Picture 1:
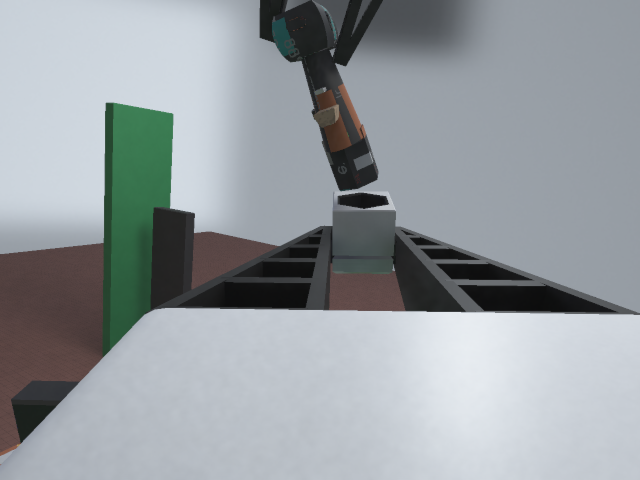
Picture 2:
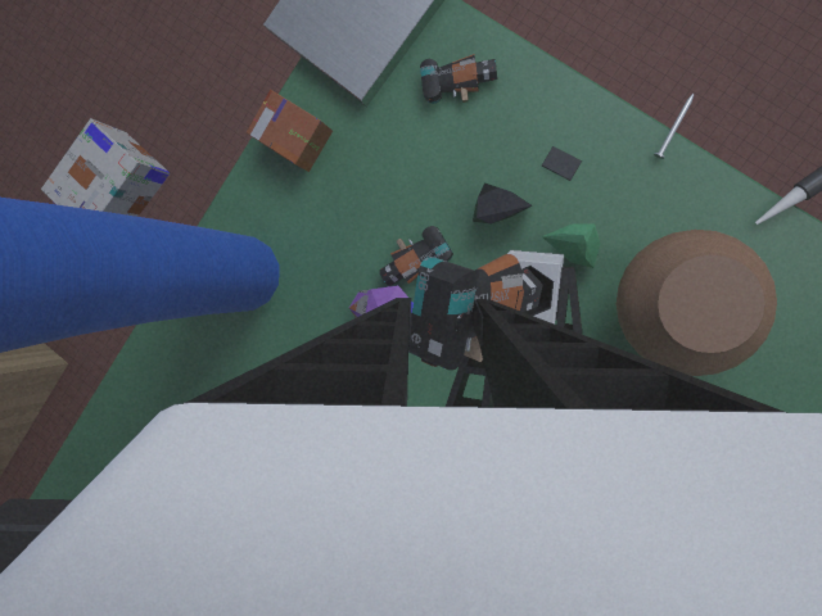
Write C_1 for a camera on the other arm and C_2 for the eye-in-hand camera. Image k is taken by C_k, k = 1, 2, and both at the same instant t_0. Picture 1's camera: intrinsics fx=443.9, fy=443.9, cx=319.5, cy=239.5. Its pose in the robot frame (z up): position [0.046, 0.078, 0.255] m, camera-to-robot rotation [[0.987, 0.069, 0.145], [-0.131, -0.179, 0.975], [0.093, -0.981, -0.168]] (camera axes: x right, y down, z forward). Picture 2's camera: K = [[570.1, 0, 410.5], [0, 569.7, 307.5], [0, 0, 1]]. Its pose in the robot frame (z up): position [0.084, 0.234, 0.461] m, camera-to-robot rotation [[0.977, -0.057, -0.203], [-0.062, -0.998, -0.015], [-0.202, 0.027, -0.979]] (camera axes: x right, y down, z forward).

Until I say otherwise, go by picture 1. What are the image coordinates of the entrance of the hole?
(362, 200)
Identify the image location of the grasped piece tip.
(359, 182)
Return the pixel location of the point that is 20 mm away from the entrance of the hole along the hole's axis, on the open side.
(364, 143)
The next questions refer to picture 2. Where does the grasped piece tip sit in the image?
(523, 289)
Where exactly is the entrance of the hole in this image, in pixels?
(527, 292)
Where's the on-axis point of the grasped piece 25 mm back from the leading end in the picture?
(488, 299)
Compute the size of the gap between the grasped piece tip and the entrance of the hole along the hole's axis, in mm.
5.9
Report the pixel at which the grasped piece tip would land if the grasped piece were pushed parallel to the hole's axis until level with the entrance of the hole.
(525, 286)
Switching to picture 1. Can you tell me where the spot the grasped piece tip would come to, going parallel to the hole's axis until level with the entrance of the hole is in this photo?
(359, 198)
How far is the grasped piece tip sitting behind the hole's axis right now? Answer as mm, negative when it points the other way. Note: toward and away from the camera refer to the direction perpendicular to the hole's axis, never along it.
2.1
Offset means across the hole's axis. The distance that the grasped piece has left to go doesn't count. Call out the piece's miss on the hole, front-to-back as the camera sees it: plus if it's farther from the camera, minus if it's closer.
+2.1 mm
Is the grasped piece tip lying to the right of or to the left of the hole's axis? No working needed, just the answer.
Left
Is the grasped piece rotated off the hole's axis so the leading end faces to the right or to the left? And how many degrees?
20° right
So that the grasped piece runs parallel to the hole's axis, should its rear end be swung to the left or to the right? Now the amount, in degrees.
20° right
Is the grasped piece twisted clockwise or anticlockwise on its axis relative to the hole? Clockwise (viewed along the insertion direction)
Clockwise
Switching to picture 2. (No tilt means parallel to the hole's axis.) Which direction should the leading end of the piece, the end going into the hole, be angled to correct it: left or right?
left
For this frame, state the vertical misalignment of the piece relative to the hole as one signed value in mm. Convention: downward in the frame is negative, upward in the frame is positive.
+2.2 mm
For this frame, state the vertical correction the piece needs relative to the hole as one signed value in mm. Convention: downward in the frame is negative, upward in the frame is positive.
-2.2 mm
